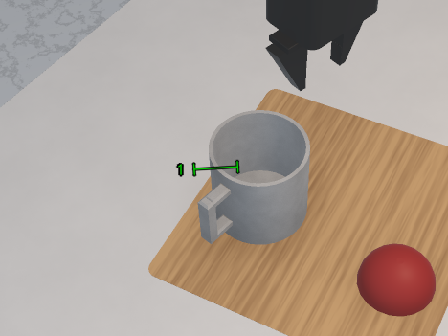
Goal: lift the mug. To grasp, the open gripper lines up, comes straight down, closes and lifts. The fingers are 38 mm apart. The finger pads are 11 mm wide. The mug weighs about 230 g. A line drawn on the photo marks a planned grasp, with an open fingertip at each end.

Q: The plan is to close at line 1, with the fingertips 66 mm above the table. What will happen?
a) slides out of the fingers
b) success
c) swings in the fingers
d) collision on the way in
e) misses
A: b
